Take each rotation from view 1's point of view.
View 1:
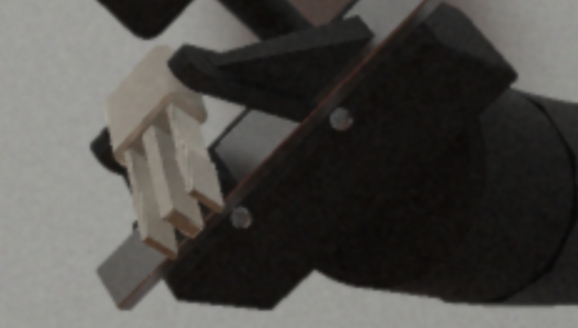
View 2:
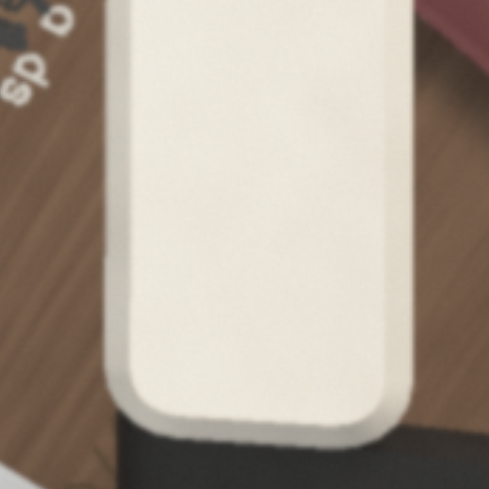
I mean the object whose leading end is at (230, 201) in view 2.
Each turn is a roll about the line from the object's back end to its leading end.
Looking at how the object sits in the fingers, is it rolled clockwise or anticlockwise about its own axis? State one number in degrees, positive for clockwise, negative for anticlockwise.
0

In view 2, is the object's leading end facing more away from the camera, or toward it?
Away
